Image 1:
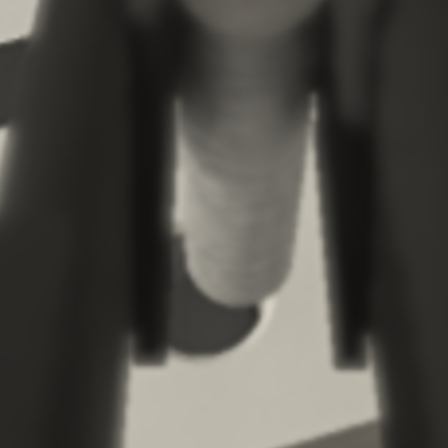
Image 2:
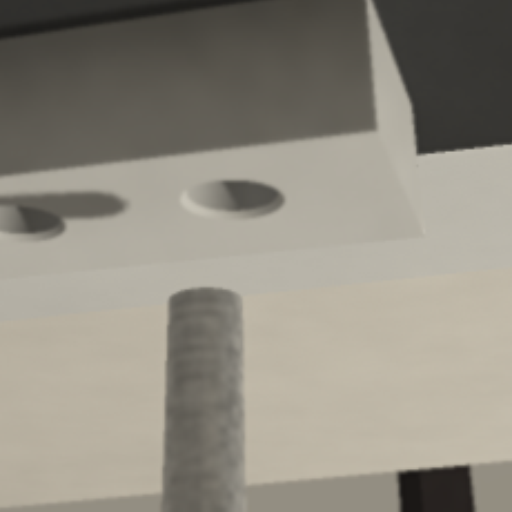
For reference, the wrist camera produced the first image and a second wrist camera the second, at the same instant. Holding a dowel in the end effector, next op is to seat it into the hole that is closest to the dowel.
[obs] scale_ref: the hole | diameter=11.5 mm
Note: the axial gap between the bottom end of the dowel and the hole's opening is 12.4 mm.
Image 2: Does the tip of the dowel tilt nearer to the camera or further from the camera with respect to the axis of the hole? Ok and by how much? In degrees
3 degrees further

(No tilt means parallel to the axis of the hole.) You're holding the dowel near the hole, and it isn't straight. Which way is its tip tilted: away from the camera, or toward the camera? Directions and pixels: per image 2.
away

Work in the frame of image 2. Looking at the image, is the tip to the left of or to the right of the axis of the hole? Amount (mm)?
3 mm left

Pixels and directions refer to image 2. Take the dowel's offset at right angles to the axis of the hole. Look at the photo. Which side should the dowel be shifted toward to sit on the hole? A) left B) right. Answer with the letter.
B

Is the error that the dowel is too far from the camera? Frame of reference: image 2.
No
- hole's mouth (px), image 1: (201, 289)
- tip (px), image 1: (239, 253)
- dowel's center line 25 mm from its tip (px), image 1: (243, 155)
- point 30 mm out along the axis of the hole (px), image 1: (203, 164)
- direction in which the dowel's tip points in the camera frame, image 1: [0.03, 0.46, 0.89]
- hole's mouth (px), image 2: (232, 200)
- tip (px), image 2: (205, 301)
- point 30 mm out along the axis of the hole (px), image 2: (230, 473)
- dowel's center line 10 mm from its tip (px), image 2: (204, 393)
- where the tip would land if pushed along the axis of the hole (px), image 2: (207, 197)
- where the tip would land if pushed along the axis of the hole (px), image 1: (236, 299)
